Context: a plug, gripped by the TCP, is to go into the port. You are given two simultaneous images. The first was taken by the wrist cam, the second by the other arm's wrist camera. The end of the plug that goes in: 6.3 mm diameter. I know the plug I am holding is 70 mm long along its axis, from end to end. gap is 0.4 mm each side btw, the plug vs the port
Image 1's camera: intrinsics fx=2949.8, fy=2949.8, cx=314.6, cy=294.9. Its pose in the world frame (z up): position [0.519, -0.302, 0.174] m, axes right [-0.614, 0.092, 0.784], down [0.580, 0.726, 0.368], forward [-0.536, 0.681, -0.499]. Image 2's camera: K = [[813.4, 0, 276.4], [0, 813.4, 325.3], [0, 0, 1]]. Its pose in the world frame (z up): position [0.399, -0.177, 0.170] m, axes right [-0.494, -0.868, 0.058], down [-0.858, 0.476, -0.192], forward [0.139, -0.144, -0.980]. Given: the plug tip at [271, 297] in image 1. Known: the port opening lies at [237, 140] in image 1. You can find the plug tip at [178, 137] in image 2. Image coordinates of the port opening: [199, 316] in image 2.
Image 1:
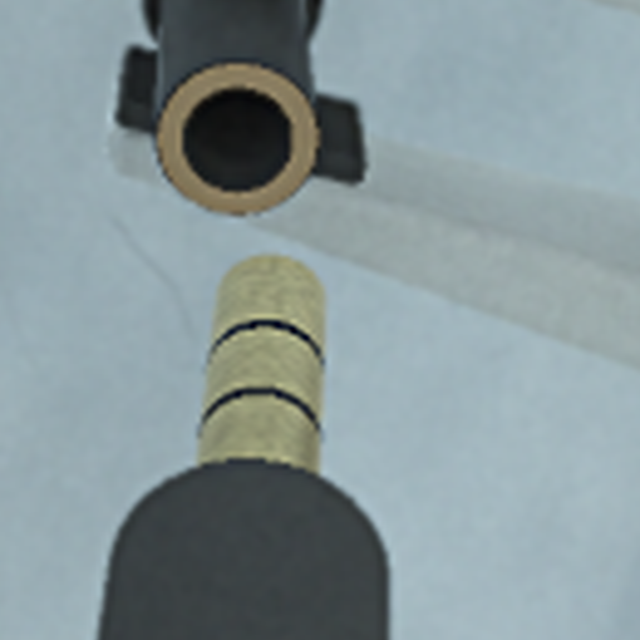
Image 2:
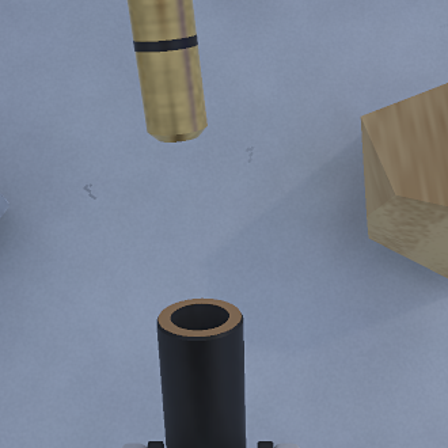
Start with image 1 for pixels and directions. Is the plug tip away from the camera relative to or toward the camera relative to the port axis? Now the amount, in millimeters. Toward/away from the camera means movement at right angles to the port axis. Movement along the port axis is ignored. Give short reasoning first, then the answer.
Image 1: leading end at [271, 297], port at [237, 140]
Image 2: leading end at [178, 137], port at [199, 316]
Let g be the gap along the axis, d the offset away from image 1's camera, and s the offset to the right in image 1
s ≈ 1.5 mm
In image 1 it looks 8.8 mm out along the axis: 0.33 g + 0.94 d - 0.01 s = 8.8
In image 2 it looks 18.9 mm out along the axis: 0.89 g - 0.09 d - 0.45 s = 18.9
Solving: g = 22.2 mm, d = 1.6 mm
So: Away, 1.6 mm
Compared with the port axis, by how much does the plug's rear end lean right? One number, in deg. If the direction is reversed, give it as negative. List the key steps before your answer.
Leading end at [271, 297]
30 mm back along its center line: [249, 582]
If it were straight, that would be at [286, 542]
The difference has a component of 39.4 px left
At about 21.53 px/mm, that's 39.4 / 21.53 = 1.8 mm
Its rear end leans asin(1.8 / 30) = 3° that way, so its leading end points right
So: -3
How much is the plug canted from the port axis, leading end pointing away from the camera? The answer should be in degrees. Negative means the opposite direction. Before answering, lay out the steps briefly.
If it were straight, the plug would be seen about 22° from end-on
It's seen about 26° from end-on
Its rear end leans 26 - 22 = 4° away from the camera, so its leading end points toward the camera
So: -4
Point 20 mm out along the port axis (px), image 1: [242, 257]
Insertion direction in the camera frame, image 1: [-0.04, -0.38, 0.93]
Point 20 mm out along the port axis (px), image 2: [191, 152]
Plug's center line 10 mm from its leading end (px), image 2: [165, 36]
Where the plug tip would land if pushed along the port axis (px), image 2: [189, 324]
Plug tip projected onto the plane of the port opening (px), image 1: [263, 163]
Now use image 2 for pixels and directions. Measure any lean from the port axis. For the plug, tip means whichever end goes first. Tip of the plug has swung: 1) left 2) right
2
